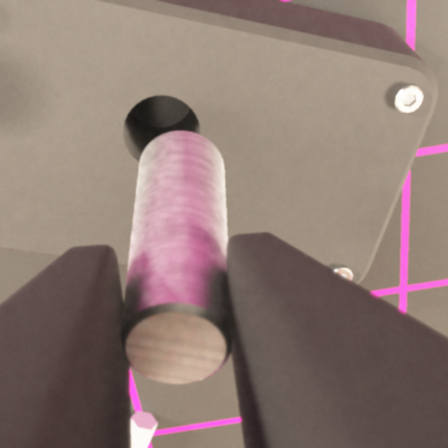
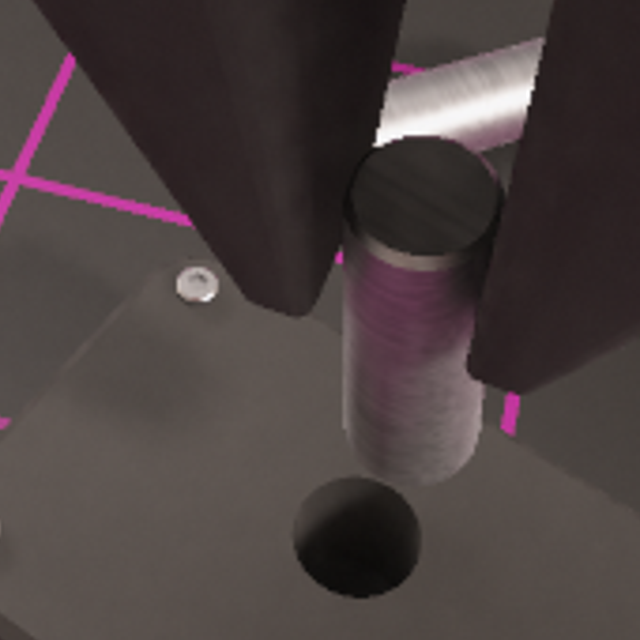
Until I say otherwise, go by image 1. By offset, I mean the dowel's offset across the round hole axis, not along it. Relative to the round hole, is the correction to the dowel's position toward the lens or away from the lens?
Away from the lens
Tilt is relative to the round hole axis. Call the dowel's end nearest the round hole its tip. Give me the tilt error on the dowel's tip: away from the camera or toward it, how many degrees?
Toward the camera, 5°
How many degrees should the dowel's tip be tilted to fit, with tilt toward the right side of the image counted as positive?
-4°
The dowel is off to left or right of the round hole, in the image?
Right
